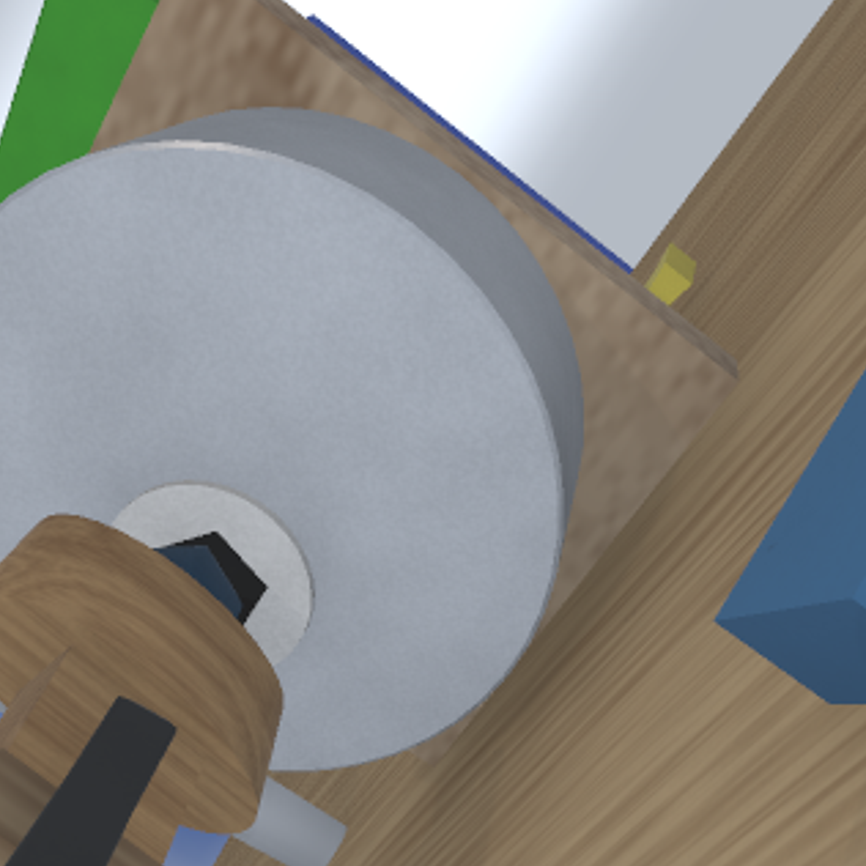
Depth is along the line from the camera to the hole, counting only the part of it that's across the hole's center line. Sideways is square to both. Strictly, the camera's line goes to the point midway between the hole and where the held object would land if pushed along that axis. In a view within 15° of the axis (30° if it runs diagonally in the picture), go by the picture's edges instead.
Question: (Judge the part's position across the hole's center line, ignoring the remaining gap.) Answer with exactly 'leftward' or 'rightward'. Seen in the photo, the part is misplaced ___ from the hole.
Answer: leftward
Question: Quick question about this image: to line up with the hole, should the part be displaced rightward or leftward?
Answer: It should be displaced rightward.
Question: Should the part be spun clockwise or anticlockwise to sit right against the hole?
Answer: anticlockwise
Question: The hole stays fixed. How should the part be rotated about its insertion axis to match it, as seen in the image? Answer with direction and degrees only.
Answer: counterclockwise 15 degrees
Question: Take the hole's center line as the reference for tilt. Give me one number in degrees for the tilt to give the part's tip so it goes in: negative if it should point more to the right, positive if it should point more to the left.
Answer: -6°
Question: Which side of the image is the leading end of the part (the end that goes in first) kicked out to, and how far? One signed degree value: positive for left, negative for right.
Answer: 6°
